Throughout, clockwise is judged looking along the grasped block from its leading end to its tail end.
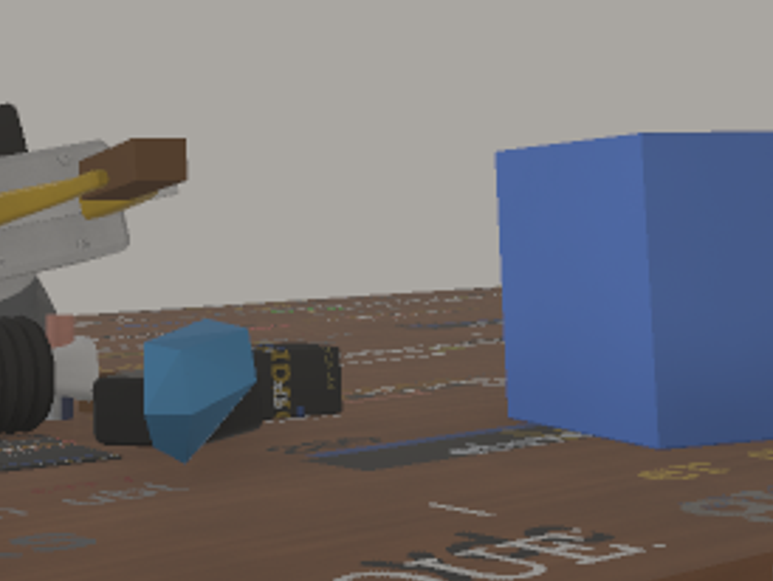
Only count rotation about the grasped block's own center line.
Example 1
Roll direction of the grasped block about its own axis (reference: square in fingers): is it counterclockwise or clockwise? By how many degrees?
10° clockwise
